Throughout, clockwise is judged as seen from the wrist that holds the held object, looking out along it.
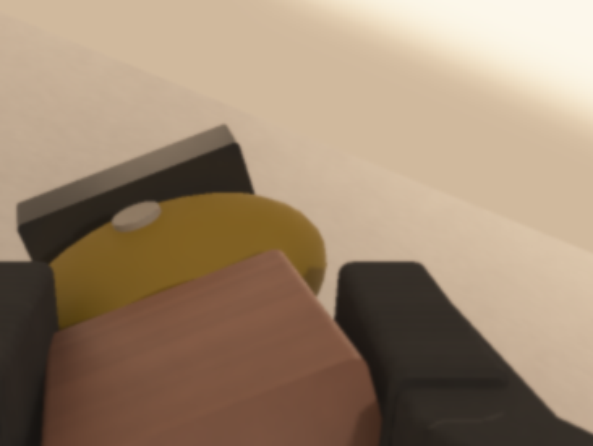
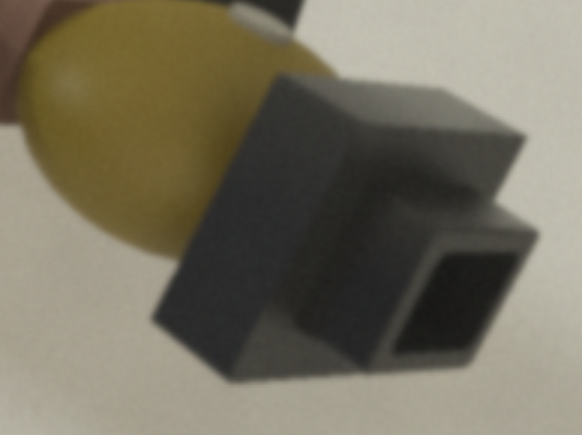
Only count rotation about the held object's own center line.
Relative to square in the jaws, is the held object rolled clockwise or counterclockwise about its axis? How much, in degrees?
19° counterclockwise
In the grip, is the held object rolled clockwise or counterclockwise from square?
Counterclockwise
